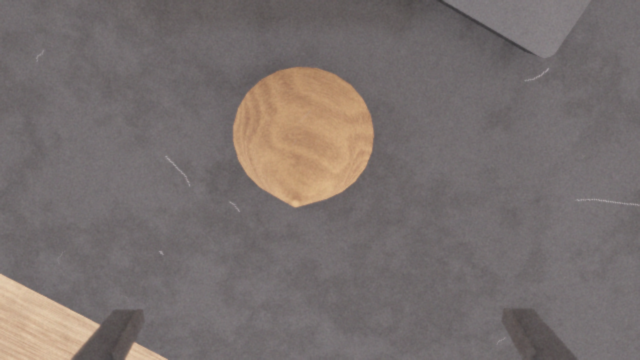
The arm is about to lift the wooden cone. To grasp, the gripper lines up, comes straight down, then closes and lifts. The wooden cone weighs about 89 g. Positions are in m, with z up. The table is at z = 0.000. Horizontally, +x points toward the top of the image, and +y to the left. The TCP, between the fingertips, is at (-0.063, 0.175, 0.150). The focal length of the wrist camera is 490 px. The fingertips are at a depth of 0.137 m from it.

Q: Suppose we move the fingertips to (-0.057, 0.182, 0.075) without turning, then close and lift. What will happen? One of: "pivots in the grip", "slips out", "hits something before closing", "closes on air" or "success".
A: success

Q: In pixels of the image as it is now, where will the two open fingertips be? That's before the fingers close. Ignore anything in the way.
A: (186, 190) and (425, 189)

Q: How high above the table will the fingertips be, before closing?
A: 0.075 m

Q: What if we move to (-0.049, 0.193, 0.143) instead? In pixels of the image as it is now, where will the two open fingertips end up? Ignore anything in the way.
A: (79, 257) and (433, 255)

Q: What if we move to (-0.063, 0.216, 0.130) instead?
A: (37, 274) and (350, 273)

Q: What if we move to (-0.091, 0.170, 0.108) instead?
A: (202, 305) and (464, 304)

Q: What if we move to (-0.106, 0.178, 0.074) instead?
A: (206, 288) and (425, 288)

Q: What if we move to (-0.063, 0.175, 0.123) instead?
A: (171, 264) and (474, 263)

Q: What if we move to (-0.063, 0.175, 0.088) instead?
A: (196, 217) and (448, 216)

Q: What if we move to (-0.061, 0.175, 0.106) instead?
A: (184, 234) and (461, 232)

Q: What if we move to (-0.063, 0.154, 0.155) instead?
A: (214, 326) and (585, 325)
